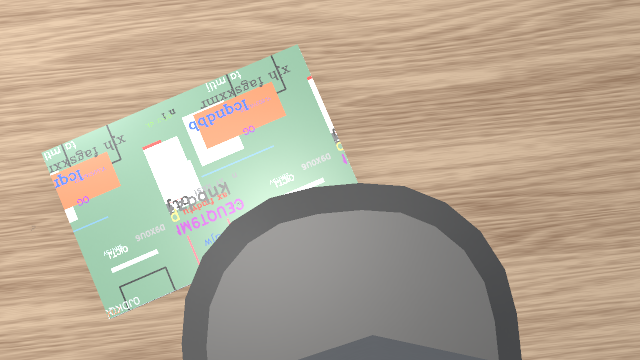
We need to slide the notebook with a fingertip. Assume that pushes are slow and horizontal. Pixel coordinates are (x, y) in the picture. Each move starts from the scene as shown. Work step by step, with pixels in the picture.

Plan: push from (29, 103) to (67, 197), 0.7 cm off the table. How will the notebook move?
Center of mass: (206, 180)
Looking along the push, its line passes 6.3 cm right of the center of mass.
Pushing on the right turns it counterclockwise.
Answer: It slides, and turns counterclockwise by about 20° (seen from above).

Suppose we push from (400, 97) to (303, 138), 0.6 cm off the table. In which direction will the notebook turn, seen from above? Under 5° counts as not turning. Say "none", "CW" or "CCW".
Center of mass: (206, 180)
The line of the push goes through the center of mass.
That leaves almost no lever to turn it.
Answer: none

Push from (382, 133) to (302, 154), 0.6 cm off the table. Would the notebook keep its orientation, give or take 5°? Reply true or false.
Center of mass: (206, 180)
The line of the push goes through the center of mass.
That leaves almost no lever to turn it.
Answer: true

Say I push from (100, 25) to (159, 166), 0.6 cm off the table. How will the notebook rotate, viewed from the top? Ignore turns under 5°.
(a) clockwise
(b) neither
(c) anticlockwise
Center of mass: (206, 180)
Looking along the push, its line passes 1.8 cm right of the center of mass.
Pushing on the right turns it counterclockwise.
Answer: c

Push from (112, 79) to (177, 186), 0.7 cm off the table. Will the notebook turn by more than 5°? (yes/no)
Center of mass: (206, 180)
Looking along the push, its line passes 1.3 cm right of the center of mass.
Pushing on the right turns it counterclockwise.
Answer: yes

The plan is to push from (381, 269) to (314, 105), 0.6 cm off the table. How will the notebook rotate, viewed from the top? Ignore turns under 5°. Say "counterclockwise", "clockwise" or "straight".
Center of mass: (206, 180)
Looking along the push, its line passes 6.1 cm right of the center of mass.
Pushing on the right turns it counterclockwise.
Answer: counterclockwise

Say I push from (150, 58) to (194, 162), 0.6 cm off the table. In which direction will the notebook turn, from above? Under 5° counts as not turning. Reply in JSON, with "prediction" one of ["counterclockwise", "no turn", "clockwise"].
Center of mass: (206, 180)
Looking along the push, its line passes 0.2 cm right of the center of mass.
That leaves almost no lever to turn it.
Answer: {"prediction": "no turn"}

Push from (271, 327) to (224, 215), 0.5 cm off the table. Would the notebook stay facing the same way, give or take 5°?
Center of mass: (206, 180)
Looking along the push, its line passes 0.1 cm right of the center of mass.
That leaves almost no lever to turn it.
Answer: Yes.
